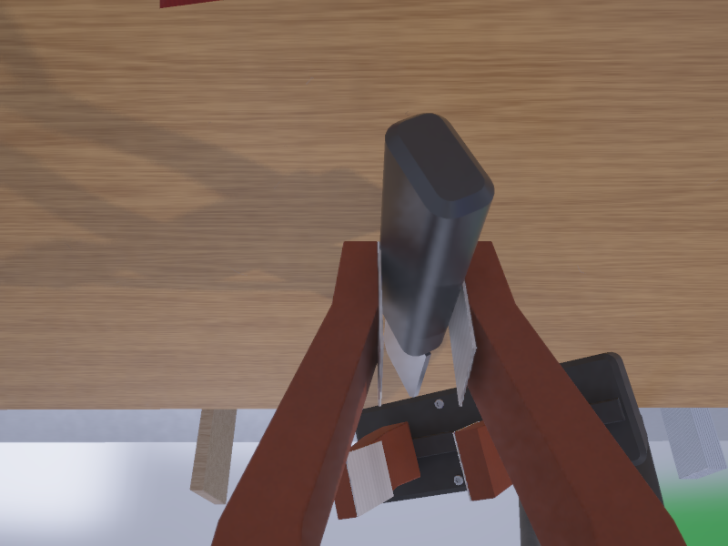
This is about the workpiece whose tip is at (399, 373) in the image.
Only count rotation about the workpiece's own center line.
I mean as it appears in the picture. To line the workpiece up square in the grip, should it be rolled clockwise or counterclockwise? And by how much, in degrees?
Clockwise, 25°
